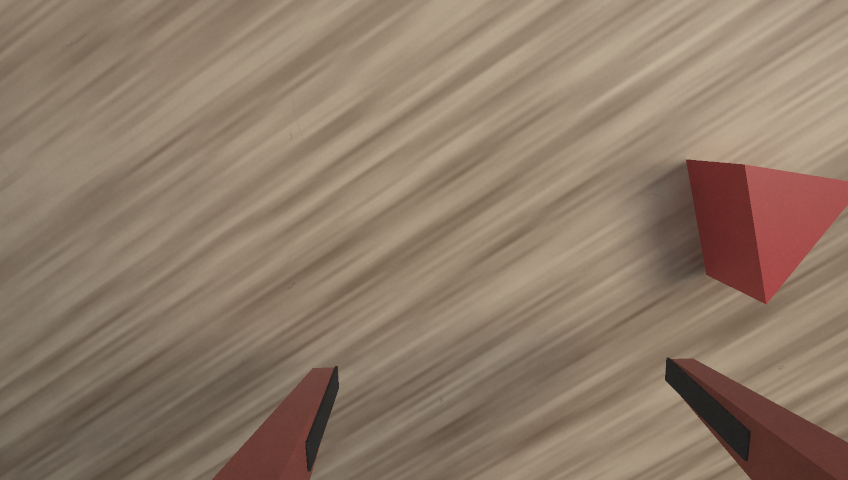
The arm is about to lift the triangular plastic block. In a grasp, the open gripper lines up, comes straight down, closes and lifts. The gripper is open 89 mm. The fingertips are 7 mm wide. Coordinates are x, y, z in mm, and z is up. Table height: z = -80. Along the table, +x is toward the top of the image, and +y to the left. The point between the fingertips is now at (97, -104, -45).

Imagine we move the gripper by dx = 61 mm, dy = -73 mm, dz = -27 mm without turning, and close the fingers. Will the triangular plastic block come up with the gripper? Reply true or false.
false

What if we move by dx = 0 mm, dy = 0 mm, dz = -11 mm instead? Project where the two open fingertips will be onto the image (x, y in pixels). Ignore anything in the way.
(344, 359) and (648, 351)

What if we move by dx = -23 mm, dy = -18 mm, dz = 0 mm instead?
(403, 451) and (721, 443)
